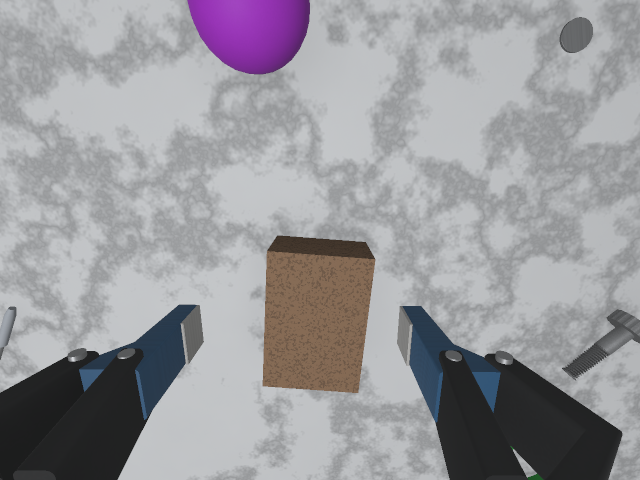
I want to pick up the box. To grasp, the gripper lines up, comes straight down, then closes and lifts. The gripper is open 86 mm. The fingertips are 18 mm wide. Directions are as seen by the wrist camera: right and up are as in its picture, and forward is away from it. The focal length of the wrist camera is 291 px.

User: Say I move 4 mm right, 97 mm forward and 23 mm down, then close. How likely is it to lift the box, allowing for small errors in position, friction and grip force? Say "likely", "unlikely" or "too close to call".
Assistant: likely

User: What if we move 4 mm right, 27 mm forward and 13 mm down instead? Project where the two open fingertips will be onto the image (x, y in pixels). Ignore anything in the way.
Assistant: (229, 333) and (391, 334)

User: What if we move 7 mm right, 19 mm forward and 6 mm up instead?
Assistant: (232, 300) and (402, 300)

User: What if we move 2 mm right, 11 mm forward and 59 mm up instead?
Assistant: (215, 194) and (395, 194)

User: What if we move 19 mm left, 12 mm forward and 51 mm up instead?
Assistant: (172, 210) and (351, 210)
